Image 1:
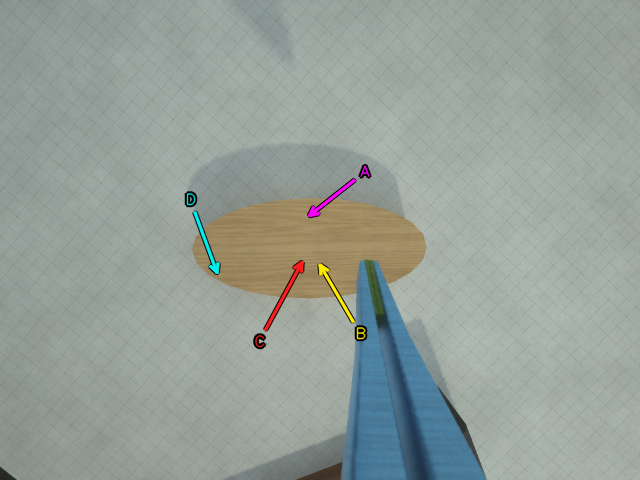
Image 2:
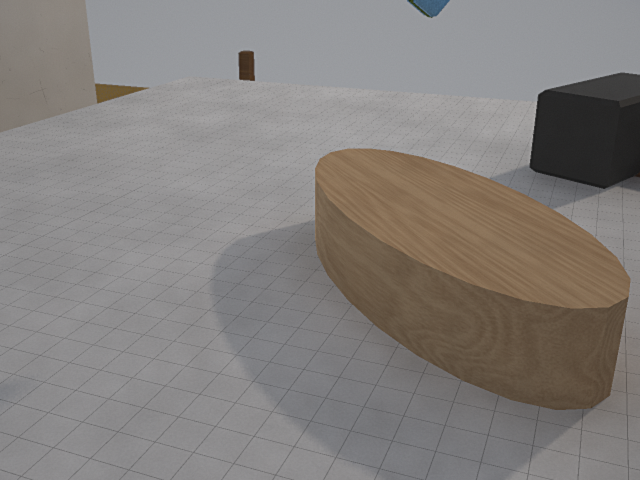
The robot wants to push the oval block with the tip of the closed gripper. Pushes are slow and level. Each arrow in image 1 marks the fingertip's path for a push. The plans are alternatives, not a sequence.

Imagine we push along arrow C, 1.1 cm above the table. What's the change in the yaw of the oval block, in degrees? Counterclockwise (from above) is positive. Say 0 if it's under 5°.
0

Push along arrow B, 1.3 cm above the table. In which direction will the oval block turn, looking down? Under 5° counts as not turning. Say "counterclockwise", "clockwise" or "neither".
neither
